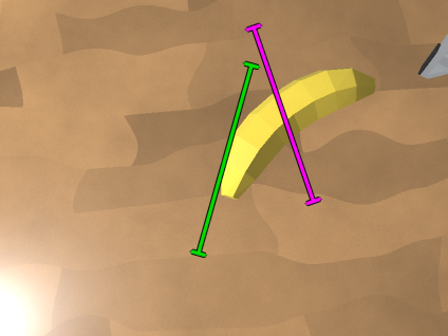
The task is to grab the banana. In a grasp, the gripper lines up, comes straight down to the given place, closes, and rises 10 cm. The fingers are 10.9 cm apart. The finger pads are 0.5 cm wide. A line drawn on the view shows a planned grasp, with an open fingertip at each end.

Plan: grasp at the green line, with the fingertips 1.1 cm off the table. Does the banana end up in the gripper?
No.
